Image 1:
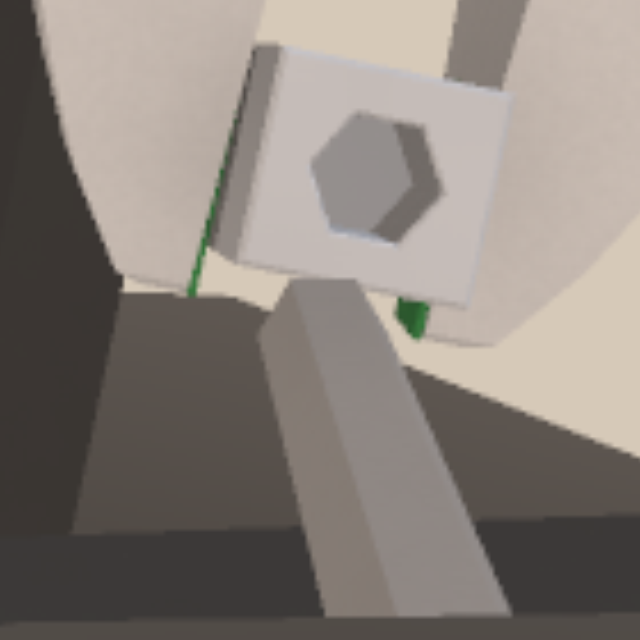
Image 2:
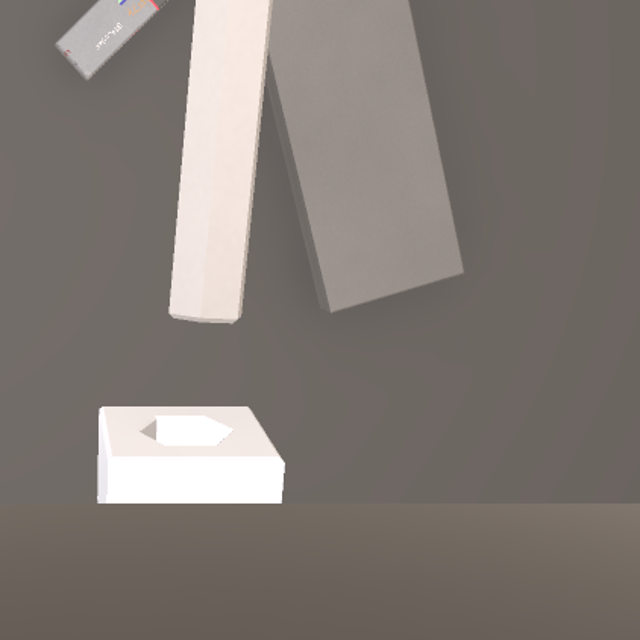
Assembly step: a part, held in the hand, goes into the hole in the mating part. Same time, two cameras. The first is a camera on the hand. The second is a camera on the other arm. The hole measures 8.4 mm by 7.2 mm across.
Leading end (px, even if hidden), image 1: [322, 332]
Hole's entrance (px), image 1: [377, 179]
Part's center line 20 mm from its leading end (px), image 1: [353, 423]
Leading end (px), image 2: [205, 319]
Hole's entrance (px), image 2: [184, 429]
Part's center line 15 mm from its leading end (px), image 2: [219, 162]
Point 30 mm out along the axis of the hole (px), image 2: [202, 82]
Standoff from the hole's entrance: 8.1 mm
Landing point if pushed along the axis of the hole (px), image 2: [200, 397]
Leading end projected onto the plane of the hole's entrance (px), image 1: [299, 317]
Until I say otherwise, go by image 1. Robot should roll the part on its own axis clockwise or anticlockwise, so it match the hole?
clockwise
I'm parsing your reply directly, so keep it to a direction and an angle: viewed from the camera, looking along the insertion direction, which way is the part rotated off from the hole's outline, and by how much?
counterclockwise 13°
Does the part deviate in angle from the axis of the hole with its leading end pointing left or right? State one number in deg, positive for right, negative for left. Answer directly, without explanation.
+5
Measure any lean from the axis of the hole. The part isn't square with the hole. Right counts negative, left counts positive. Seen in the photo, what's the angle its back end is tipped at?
5°
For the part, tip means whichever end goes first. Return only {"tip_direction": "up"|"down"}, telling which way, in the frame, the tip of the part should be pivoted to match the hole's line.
{"tip_direction": "down"}
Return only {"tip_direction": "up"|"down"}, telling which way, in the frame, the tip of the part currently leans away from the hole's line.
{"tip_direction": "up"}
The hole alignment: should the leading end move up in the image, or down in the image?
Up
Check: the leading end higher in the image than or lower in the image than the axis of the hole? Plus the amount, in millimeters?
8.4 mm lower
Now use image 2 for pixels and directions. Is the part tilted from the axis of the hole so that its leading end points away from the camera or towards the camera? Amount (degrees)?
8° towards
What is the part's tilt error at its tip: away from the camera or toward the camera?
The tip is off by 8° toward the camera.
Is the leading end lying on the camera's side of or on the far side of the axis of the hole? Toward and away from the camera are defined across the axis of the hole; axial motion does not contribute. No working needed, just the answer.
Far side
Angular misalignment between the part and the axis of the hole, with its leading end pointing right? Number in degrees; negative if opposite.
-2
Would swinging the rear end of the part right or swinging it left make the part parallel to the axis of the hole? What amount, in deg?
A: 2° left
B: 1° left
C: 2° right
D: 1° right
A
